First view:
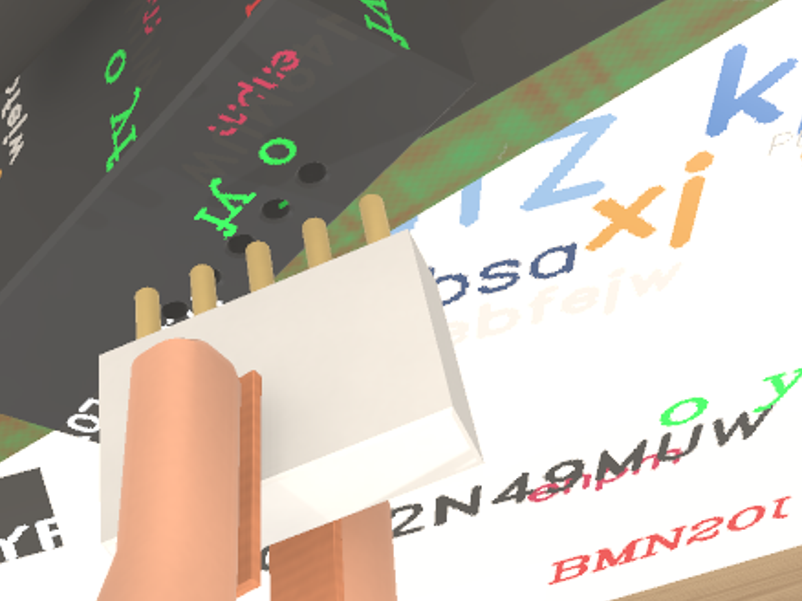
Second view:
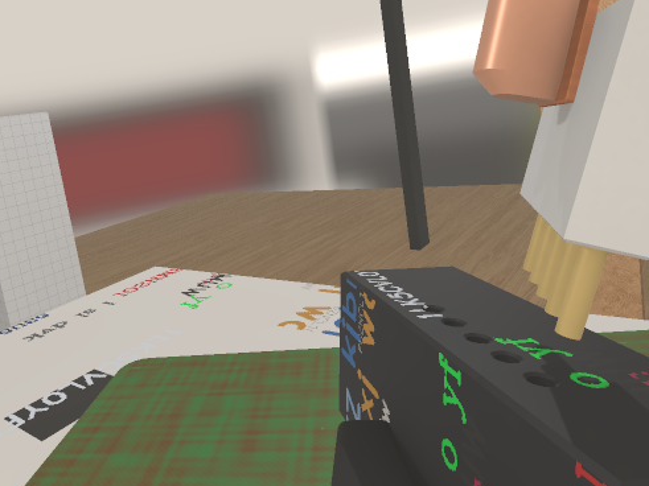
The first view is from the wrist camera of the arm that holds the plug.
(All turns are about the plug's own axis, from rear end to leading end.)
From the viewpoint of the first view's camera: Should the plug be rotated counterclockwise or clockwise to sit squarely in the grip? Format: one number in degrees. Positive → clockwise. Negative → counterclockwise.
-16
